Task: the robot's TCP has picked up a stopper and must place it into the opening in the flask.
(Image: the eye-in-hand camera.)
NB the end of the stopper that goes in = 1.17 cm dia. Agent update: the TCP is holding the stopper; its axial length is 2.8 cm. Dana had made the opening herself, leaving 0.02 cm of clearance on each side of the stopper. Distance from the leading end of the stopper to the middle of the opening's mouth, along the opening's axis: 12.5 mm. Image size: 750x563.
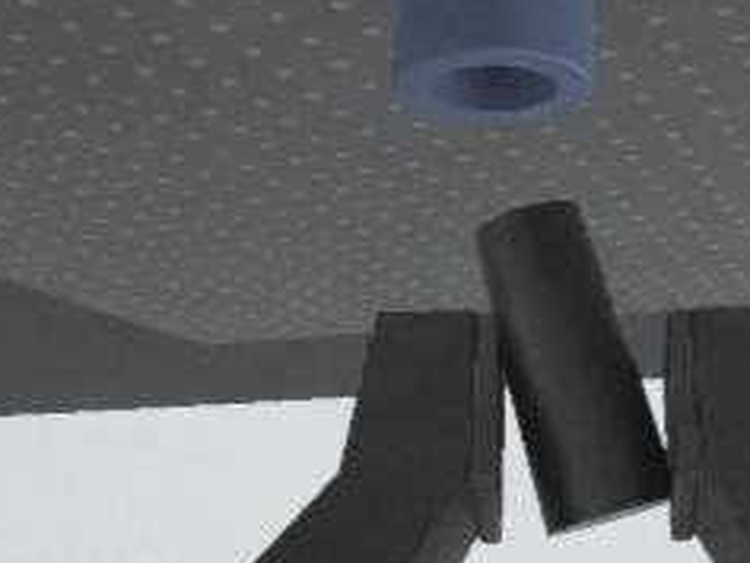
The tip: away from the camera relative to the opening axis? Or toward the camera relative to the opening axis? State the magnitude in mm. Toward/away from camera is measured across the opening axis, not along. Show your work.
Tip at (526, 221), opening at (493, 89)
Gap along the axis ≈ 12.5 mm
Pushed straight in, it lands at (526, 93)
Its miss has a component of 3.9 px away from the camera
Scale that way ≈ 3.78 px/mm
Offset = 3.9 / 3.78 = 1.0 mm
Answer: Away, 1.0 mm

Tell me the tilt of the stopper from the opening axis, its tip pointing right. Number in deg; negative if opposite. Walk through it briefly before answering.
Tip at (526, 221)
20 mm back along its center line: (588, 429)
If it were straight, that would be at (527, 438)
The difference has a component of 60.4 px right
At about 11.22 px/mm, that's 60.4 / 11.22 = 5.4 mm
Its back end leans asin(5.4 / 20) = 16° that way, so its tip points left
Answer: -16

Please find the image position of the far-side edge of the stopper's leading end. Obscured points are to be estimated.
(526, 236)

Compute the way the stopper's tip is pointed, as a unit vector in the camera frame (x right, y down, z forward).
[-0.29, -0.94, 0.18]

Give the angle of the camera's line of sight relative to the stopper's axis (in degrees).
74 degrees

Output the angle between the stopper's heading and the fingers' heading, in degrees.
31 degrees
